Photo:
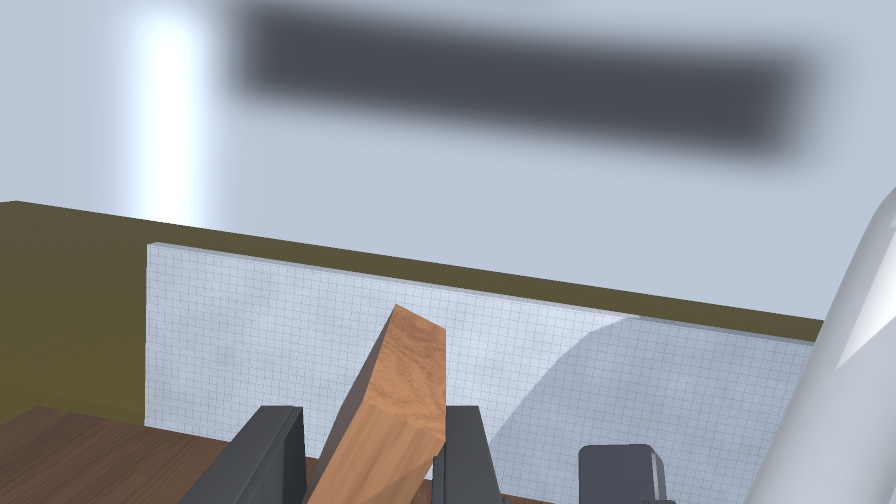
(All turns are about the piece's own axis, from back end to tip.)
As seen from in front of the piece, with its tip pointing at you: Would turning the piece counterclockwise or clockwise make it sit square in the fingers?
clockwise
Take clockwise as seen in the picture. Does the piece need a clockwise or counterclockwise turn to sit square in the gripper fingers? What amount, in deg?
counterclockwise, 28.1°
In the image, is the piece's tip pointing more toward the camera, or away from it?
away
